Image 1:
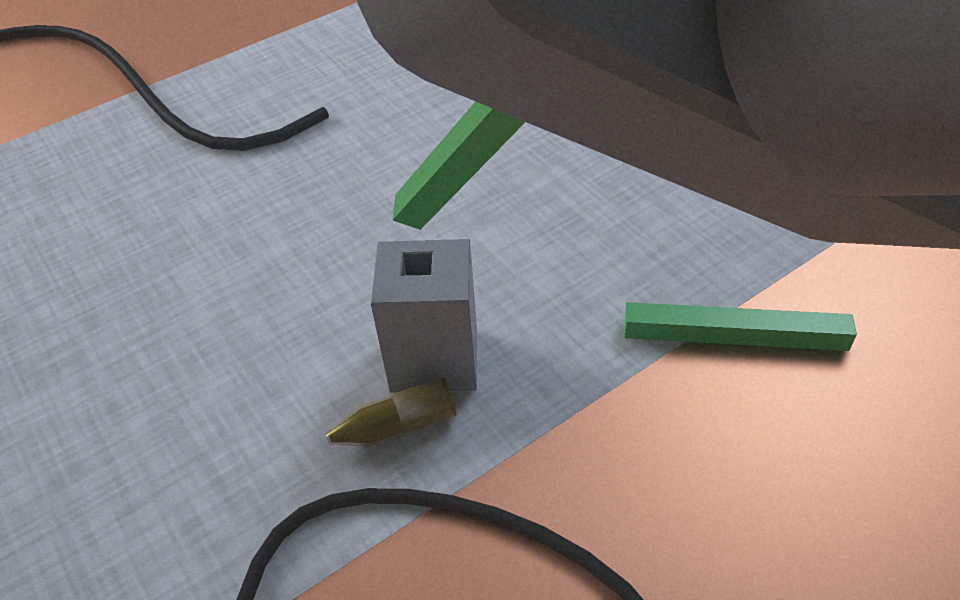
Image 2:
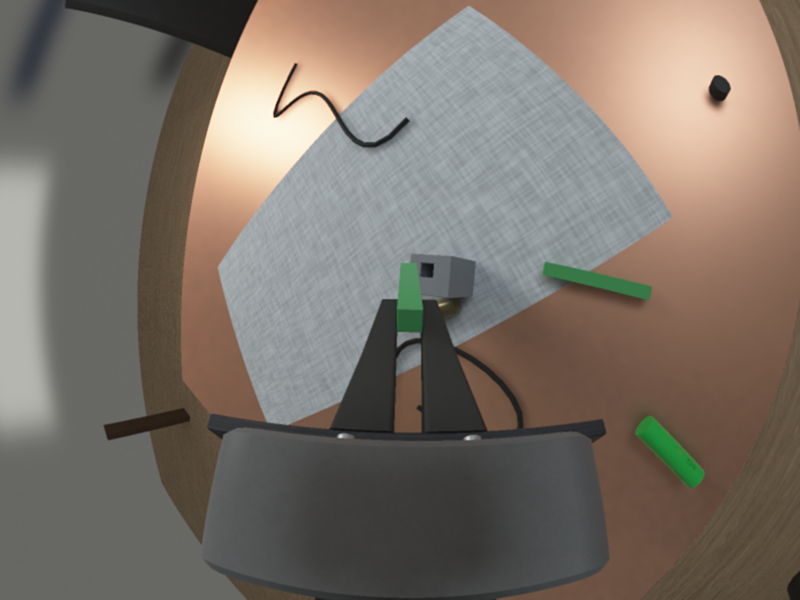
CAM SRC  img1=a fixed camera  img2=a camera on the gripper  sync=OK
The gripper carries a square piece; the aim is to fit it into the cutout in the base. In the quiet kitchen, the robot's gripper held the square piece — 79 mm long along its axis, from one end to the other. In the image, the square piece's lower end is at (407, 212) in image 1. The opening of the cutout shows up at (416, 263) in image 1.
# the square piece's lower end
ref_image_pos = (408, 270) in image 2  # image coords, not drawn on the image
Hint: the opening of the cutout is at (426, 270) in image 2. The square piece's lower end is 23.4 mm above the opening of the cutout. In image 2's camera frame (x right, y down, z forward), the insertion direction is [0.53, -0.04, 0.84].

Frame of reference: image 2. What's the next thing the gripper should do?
Swing the square piece's tail end 13° toward the top of the picture and 33° away from the viewer, pivoting on its tip. Shift the square piece 1 mm toward the top of the picture. Then slide it straight in.
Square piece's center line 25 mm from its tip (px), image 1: (445, 171)
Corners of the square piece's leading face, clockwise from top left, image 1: (395, 194), (422, 204), (420, 230), (391, 220)
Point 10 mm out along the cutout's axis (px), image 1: (413, 241)
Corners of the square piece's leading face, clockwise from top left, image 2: (400, 262), (416, 263), (415, 278), (400, 277)
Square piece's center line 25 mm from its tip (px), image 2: (408, 281)
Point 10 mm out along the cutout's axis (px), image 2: (419, 269)
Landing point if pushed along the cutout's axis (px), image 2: (426, 271)
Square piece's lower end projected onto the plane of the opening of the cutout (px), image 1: (415, 265)

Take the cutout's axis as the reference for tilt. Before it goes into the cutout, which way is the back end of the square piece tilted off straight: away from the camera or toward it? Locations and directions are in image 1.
The back end is tilted 21° toward the camera.

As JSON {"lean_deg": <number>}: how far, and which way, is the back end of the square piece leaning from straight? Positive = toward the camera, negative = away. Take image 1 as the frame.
{"lean_deg": 21}
